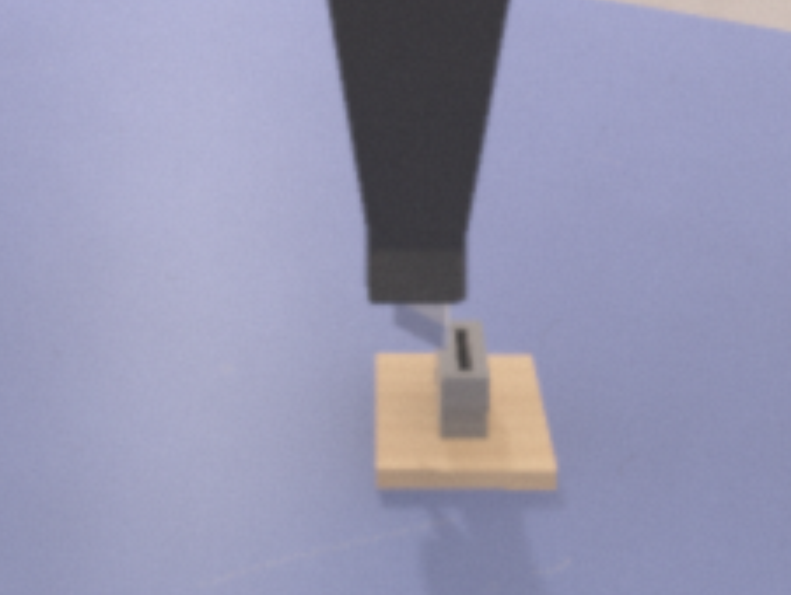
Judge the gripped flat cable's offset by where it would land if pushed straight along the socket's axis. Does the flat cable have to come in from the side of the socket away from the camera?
No

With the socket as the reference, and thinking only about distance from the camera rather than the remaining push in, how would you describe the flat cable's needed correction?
Further from the camera

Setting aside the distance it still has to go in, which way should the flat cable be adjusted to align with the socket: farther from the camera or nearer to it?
Farther

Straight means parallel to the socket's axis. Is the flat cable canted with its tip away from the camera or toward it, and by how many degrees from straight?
Tip toward the camera, 7°

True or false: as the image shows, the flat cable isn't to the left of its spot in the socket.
False

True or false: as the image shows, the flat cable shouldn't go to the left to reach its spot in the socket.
True
